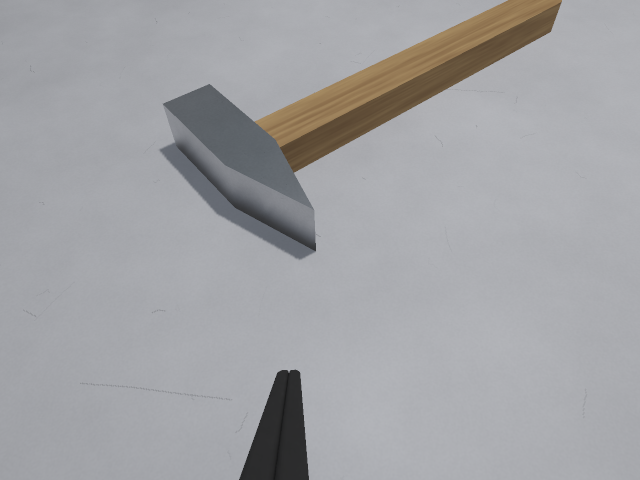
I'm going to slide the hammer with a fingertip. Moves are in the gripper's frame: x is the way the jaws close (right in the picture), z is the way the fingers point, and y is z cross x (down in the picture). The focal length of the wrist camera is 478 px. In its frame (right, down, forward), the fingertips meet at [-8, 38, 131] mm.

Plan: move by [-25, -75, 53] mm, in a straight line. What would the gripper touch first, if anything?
Nothing
